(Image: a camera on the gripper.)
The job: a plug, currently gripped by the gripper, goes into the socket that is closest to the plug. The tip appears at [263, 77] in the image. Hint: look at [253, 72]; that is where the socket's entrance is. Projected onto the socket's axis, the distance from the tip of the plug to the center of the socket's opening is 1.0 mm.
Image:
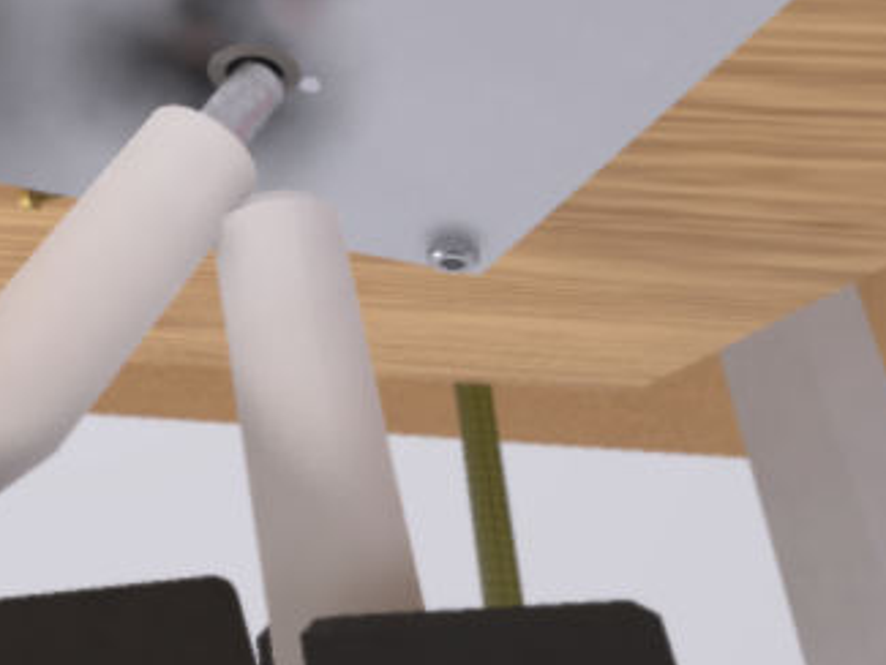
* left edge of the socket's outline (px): [224, 70]
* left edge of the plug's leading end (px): [247, 69]
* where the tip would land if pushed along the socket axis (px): [264, 69]
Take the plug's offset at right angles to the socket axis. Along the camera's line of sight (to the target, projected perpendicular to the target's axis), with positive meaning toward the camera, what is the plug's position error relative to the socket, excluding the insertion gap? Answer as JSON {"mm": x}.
{"mm": 1}
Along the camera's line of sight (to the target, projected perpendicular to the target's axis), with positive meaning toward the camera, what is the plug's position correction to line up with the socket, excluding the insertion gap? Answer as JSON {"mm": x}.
{"mm": -1}
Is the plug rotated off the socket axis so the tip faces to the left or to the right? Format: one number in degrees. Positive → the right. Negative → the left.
25
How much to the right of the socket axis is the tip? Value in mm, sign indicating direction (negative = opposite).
1
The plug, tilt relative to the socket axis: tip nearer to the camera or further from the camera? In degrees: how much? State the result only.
further, 3°
